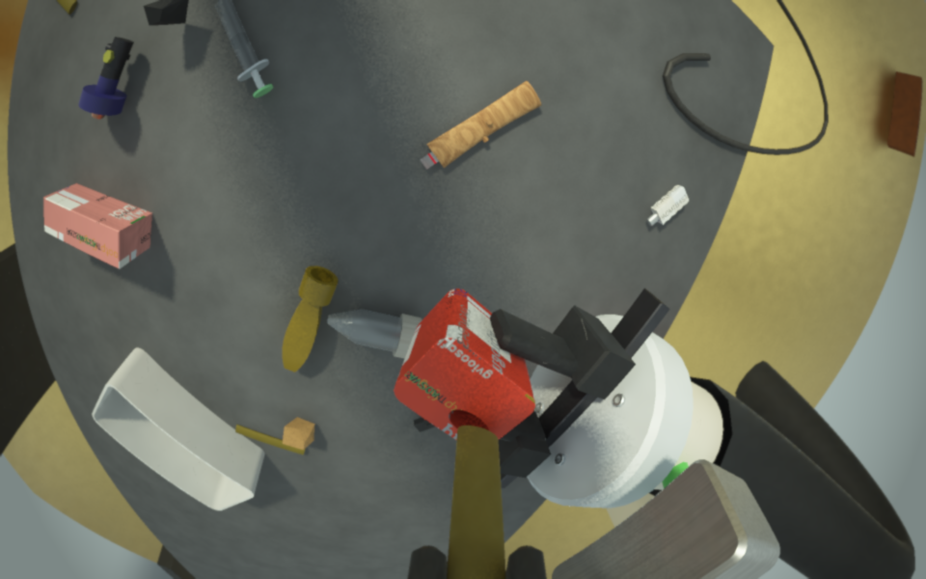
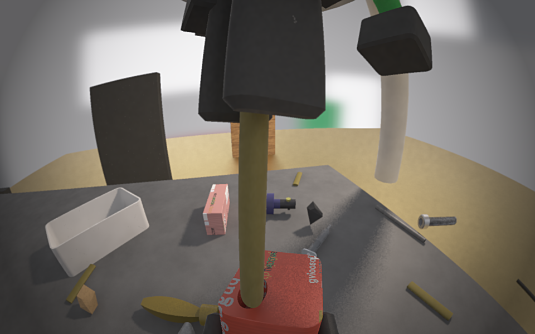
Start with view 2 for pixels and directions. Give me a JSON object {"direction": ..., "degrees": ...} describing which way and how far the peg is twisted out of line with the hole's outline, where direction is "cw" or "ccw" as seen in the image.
{"direction": "ccw", "degrees": 18}
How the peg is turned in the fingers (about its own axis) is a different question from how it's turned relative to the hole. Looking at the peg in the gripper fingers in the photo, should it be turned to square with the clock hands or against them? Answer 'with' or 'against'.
against
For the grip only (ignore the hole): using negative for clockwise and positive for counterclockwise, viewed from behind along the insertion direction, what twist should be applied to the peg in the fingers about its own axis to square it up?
24°
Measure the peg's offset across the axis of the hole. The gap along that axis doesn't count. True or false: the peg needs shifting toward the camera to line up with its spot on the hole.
False
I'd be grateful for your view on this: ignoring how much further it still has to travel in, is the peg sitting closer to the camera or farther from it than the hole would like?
closer
